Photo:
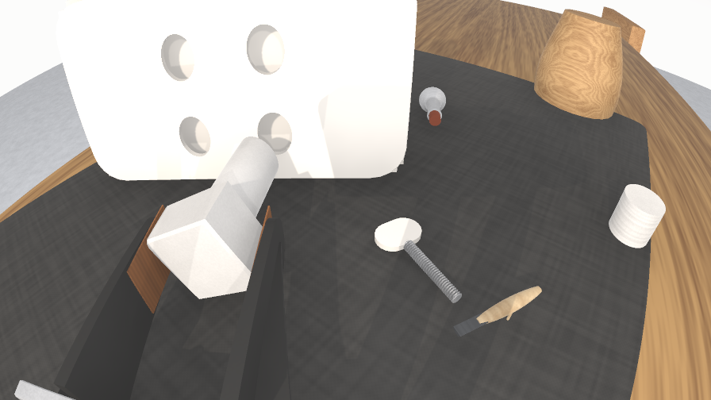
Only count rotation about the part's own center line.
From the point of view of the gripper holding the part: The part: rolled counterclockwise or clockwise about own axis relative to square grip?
Counterclockwise
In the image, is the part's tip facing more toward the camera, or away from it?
Away
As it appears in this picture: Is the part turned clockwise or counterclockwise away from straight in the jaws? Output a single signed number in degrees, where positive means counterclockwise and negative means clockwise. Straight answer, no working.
+25
